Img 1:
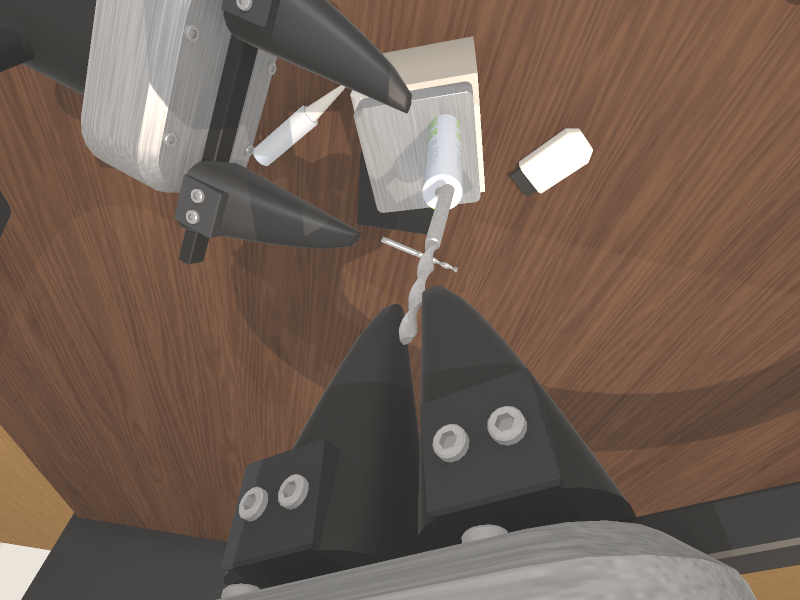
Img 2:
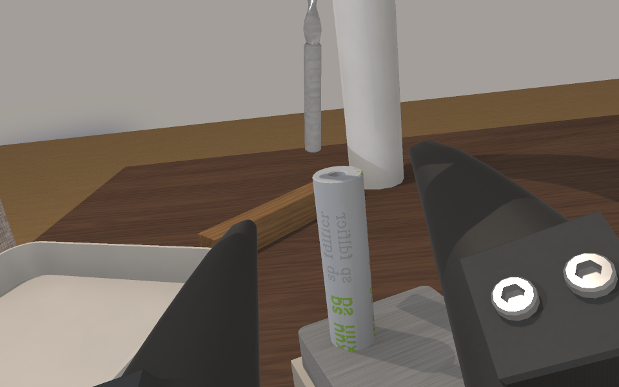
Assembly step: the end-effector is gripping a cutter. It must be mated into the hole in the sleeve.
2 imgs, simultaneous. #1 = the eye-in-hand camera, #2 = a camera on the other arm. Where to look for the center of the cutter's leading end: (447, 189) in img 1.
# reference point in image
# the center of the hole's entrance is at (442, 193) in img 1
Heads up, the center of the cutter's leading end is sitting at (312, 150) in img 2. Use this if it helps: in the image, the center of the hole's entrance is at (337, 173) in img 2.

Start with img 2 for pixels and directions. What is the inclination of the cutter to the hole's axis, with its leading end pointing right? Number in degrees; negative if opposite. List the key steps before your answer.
Leading end at (312, 150)
30 mm back along its center line: (312, 40)
If it were straight, that would be at (300, 40)
The difference has a component of 11.7 px right
At about 3.86 px/mm, that's 11.7 / 3.86 = 3.0 mm
Its back end leans asin(3.0 / 30) = 6° that way, so its leading end points left
Answer: -6

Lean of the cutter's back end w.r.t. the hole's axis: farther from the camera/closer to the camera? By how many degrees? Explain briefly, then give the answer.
If it were straight, the cutter would be seen about 75° from end-on
It's seen about 68° from end-on
Its back end leans 75 - 68 = 7° closer to the camera, so its leading end points farther from the camera
Answer: 7 deg closer
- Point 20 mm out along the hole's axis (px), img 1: (440, 225)
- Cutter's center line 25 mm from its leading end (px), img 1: (434, 235)
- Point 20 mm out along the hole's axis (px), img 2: (330, 104)
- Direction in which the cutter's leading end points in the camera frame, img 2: [0.00, 0.89, 0.45]
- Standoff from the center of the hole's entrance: 7.5 mm
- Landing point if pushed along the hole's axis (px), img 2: (315, 175)
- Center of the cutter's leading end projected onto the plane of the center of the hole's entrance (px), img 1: (448, 178)

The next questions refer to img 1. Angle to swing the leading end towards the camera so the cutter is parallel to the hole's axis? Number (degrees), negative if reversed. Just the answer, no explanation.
-4

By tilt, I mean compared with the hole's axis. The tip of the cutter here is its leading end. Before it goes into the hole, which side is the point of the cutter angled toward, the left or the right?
It's angled toward the right.

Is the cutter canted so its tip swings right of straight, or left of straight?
Right
